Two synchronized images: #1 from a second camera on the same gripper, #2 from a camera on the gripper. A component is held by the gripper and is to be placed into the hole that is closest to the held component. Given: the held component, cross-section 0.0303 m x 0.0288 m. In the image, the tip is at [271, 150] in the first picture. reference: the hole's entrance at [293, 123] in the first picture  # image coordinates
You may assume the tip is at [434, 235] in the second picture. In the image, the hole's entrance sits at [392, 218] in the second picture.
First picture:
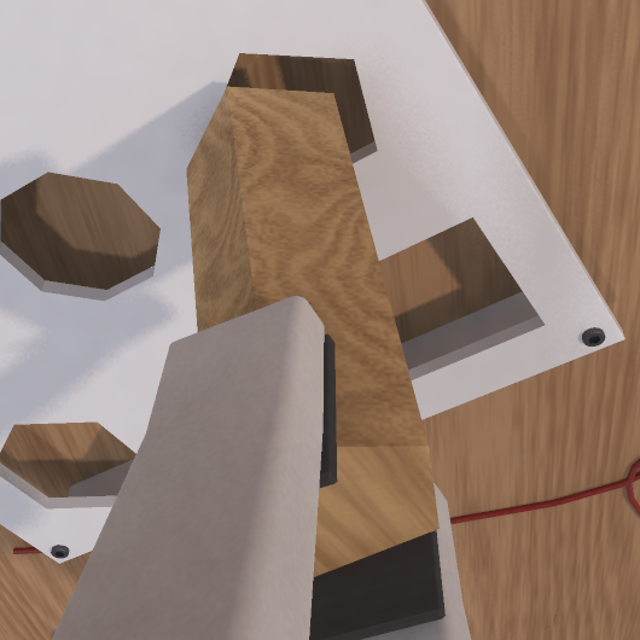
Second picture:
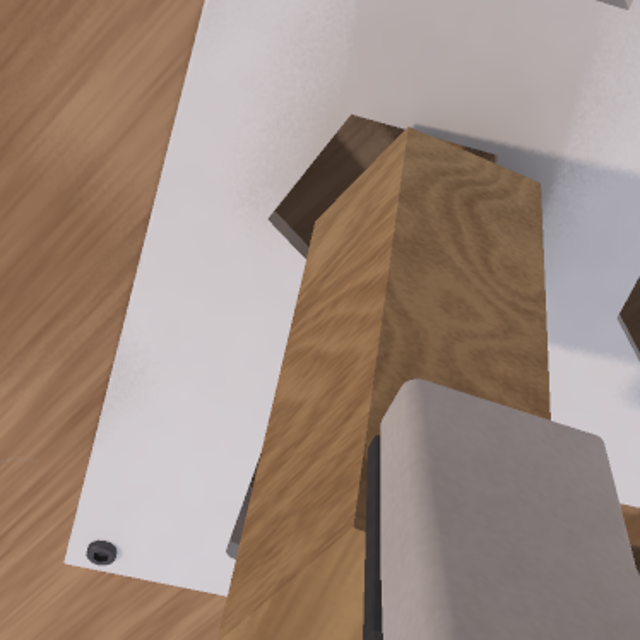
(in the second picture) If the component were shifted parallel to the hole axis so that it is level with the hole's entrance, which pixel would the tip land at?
[433, 221]
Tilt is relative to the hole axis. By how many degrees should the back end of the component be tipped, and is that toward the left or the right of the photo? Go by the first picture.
7°, toward the left.
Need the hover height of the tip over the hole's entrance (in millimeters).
3.1 mm
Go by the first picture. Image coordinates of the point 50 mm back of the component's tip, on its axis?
[306, 350]
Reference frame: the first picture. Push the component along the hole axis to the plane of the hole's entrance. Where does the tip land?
[272, 141]
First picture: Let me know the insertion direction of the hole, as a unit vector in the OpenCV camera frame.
[-0.01, -0.68, 0.73]
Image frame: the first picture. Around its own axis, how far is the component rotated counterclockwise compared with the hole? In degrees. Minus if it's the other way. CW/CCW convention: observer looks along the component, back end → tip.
-5
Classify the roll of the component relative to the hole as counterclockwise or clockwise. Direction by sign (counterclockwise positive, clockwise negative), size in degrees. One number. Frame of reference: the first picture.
-5
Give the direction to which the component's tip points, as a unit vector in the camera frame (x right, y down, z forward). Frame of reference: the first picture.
[-0.14, -0.69, 0.71]
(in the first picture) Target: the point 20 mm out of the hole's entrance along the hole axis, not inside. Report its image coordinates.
[292, 189]
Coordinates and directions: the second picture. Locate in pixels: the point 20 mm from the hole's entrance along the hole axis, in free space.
[392, 310]
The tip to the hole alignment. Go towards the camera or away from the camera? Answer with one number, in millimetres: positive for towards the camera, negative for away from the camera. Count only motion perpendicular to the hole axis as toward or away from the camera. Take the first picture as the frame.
+4.1
